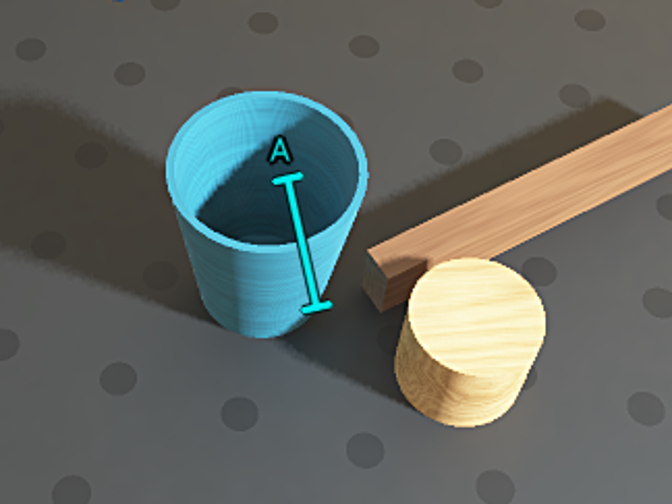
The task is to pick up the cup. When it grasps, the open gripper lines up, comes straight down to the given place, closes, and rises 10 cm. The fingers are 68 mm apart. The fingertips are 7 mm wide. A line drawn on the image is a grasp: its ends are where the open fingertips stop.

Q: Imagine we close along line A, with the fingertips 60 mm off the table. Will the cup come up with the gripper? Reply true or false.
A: true
